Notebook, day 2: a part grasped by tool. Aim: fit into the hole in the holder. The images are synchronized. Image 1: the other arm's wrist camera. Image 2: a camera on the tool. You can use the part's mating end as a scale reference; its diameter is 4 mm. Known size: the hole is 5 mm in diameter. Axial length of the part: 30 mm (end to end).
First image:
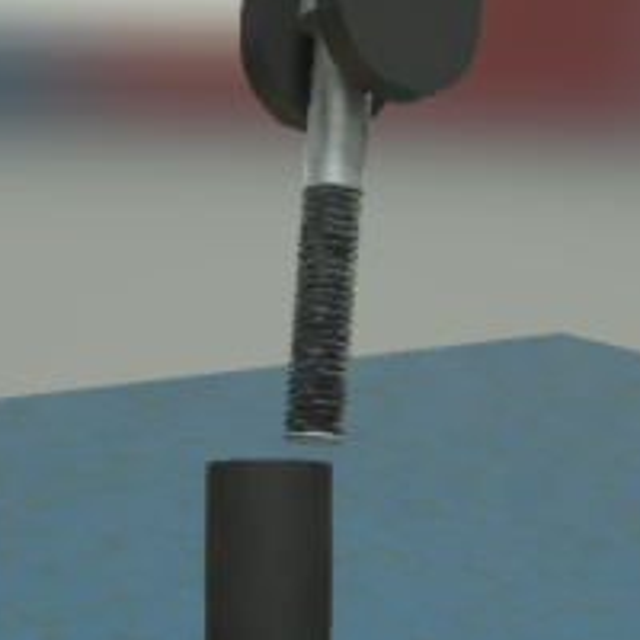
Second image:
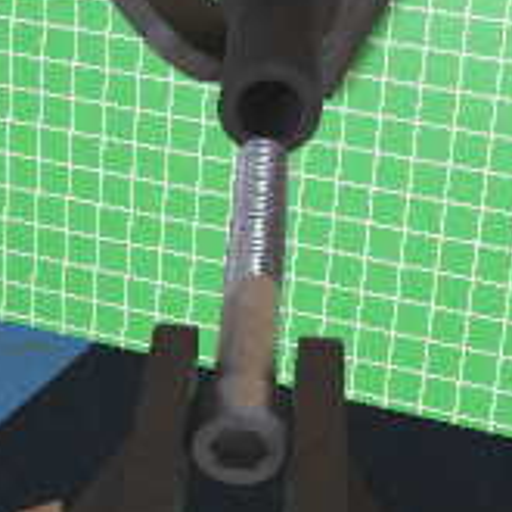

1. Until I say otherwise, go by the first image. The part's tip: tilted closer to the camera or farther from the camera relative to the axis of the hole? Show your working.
Tip at [313, 441]
20 mm back along its center line: [337, 134]
If it were straight, that would be at [314, 128]
The difference has a component of 4.9 px farther from the camera
At about 4.75 px/mm, that's 4.9 / 4.75 = 1.0 mm
Its tail end leans asin(1.0 / 20) = 3° that way, so its tip points closer to the camera
So: closer

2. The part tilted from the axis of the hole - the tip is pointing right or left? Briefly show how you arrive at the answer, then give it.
Tip at [313, 441]
20 mm back along its center line: [337, 134]
If it were straight, that would be at [314, 128]
The difference has a component of 23.5 px right
At about 15.64 px/mm, that's 23.5 / 15.64 = 1.5 mm
Its tail end leans asin(1.5 / 20) = 4° that way, so its tip points left
So: left

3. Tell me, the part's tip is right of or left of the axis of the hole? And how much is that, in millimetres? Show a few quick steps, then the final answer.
Tip at [313, 441], hole at [269, 464]
Gap along the axis ≈ 1.6 mm
Pushed straight in, it lands at [313, 467]
Its miss has a component of 44.0 px right
Scale that way ≈ 16.12 px/mm
Offset = 44.0 / 16.12 = 2.7 mm
So: right, 2.7 mm

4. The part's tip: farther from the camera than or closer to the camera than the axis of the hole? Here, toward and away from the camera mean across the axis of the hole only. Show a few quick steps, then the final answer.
The first image: tip at [313, 441], hole at [269, 464]
The second image: tip at [264, 158], hole at [269, 109]
Let g be the gap along the axis, d the offset away from the first image's camera, and s the offset to the right in the first image
s ≈ 2.7 mm
In the first image it looks 1.5 mm out along the axis: 1.0 g - 0.09 d = 1.5
In the second image it looks -0.1 mm across the axis (right is positive): 0.82 d - 0.57 s = -0.1
Solving: g = 1.7 mm, d = 1.8 mm
So: farther
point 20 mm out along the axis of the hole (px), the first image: [270, 145]
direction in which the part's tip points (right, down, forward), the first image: [-0.08, 0.99, -0.12]
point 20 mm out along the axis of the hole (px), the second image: [257, 252]
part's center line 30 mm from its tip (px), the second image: [239, 447]
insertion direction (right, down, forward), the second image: [0.04, -0.46, 0.89]
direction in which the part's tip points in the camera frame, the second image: [0.04, -0.54, 0.84]
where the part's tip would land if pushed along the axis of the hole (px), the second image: [265, 148]
